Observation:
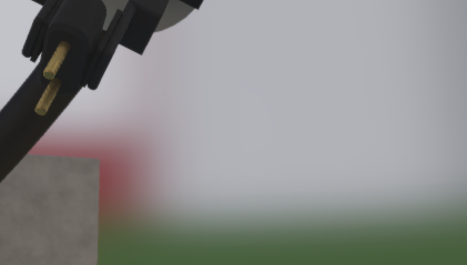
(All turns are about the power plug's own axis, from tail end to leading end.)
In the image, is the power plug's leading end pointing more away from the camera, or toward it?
Toward

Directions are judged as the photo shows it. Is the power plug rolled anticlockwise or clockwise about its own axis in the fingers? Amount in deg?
Anticlockwise, 7.1°

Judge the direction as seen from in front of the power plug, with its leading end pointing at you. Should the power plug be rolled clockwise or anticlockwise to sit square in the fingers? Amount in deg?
Clockwise, 7.1°
